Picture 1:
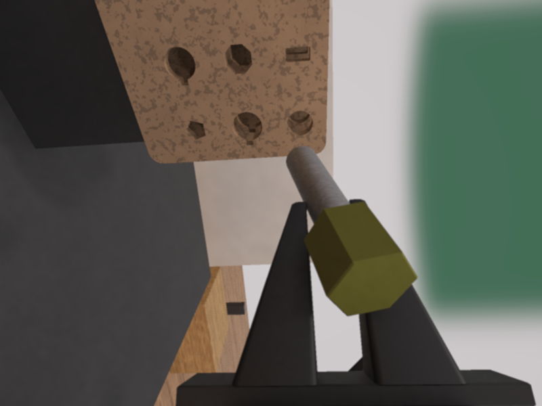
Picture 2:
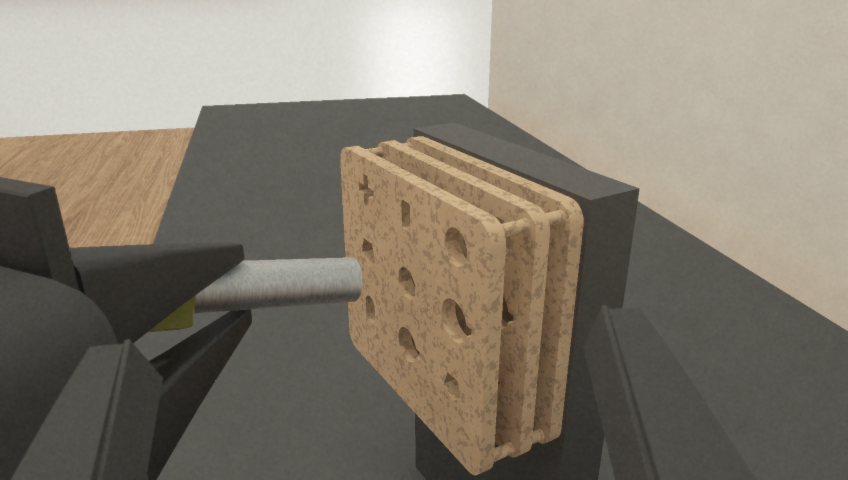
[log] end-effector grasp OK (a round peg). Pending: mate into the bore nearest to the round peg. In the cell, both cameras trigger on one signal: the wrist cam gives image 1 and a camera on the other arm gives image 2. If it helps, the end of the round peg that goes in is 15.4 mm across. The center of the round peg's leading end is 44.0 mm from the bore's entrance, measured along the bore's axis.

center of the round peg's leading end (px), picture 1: (301, 160)
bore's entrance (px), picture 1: (300, 123)
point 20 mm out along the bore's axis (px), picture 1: (301, 136)
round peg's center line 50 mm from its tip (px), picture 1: (336, 222)
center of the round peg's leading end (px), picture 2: (352, 279)
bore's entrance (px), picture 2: (455, 247)
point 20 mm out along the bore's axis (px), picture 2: (409, 258)
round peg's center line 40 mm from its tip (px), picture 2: (236, 285)
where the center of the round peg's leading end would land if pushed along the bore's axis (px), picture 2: (457, 252)
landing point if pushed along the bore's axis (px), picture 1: (297, 126)
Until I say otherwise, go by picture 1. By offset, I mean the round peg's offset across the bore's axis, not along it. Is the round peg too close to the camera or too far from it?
Too far
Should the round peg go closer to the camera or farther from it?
Closer
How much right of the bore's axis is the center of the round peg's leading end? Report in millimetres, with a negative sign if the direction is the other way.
-1.6
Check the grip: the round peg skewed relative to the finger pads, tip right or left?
left
